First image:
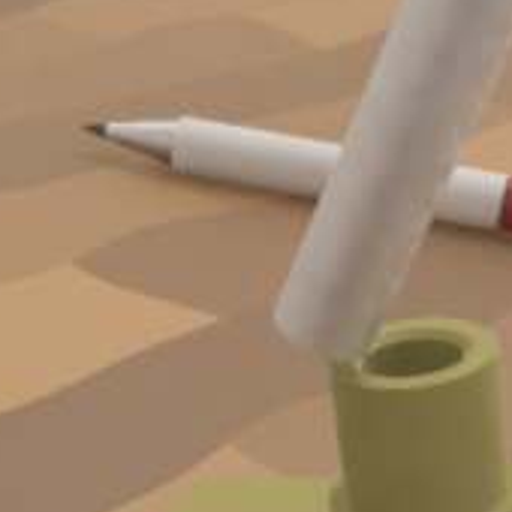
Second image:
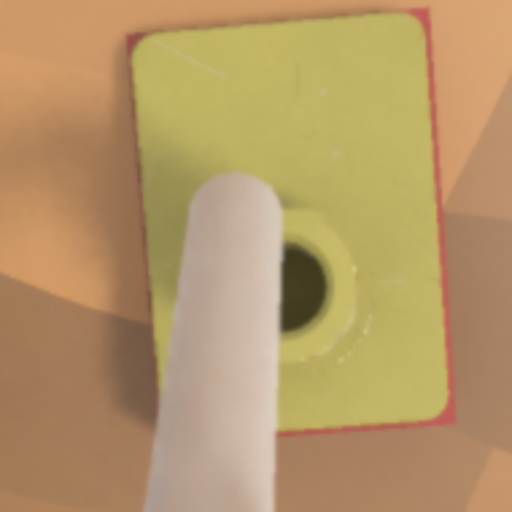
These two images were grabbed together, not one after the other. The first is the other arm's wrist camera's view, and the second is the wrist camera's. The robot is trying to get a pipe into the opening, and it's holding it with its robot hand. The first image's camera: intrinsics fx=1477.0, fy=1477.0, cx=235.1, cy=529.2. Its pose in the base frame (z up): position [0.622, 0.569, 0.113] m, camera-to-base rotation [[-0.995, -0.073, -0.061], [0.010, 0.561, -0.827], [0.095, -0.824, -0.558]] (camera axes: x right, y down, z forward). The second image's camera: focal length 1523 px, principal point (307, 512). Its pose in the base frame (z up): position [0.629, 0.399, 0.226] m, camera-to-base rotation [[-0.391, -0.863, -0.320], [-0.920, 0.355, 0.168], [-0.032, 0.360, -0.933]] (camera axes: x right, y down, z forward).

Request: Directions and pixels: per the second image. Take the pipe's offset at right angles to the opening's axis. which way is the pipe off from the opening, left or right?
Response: left
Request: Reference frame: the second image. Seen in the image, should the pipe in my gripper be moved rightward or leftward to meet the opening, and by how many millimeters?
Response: Rightward, 5.1 mm
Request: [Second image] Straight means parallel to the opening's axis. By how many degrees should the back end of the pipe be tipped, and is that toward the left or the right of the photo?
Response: 3°, toward the left.
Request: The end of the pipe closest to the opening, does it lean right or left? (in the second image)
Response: It leans left.
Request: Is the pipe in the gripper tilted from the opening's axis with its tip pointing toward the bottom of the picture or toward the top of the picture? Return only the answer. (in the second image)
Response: up
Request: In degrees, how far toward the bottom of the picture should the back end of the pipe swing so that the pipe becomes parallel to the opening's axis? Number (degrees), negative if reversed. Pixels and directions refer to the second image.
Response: -29
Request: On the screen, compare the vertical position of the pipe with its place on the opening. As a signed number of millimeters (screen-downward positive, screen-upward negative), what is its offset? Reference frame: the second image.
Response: -8.1 mm
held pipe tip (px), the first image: (322, 330)
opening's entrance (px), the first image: (412, 351)
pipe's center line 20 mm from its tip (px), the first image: (394, 165)
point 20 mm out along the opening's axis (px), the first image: (392, 173)
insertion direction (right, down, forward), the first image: [0.16, 0.86, 0.49]
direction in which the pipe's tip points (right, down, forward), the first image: [-0.33, 0.74, 0.58]
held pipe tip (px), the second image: (235, 216)
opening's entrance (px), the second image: (280, 286)
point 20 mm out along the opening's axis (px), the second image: (268, 278)
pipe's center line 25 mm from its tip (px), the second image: (226, 314)
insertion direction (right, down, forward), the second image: [0.05, -0.10, 0.99]
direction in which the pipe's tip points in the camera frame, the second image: [0.00, -0.58, 0.82]
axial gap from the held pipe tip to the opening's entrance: 0.0046 m
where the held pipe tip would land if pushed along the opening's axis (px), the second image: (239, 220)
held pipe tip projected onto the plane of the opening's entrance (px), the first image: (327, 370)
